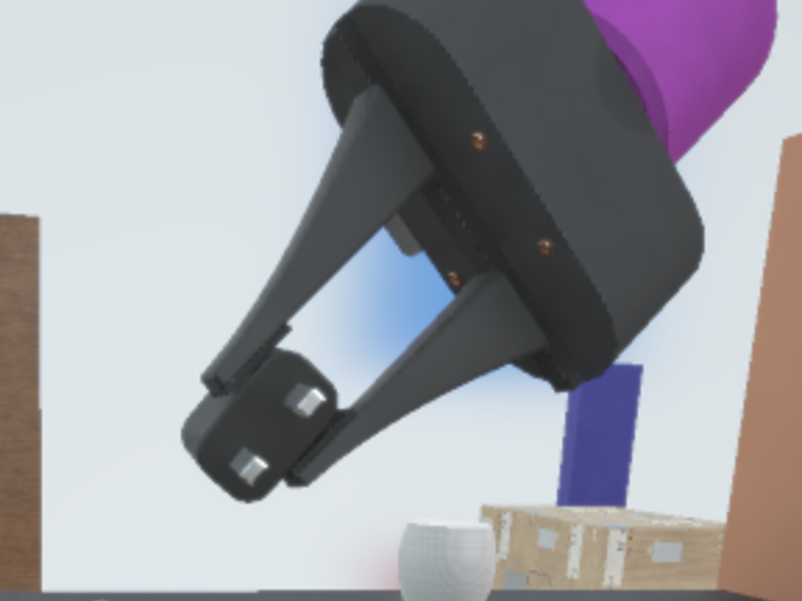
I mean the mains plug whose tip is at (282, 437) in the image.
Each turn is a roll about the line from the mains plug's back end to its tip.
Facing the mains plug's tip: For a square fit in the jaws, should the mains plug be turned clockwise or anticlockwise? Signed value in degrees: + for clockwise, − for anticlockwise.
8
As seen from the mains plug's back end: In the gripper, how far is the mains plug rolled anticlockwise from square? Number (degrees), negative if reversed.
-8
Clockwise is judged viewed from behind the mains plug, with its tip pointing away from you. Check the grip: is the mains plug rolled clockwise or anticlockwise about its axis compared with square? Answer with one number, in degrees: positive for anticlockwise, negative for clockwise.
-8
